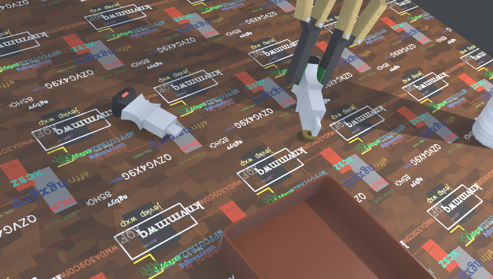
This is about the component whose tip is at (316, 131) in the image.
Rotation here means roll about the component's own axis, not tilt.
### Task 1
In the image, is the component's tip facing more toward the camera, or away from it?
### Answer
toward

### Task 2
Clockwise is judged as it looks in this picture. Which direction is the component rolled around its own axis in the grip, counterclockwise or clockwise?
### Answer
counterclockwise
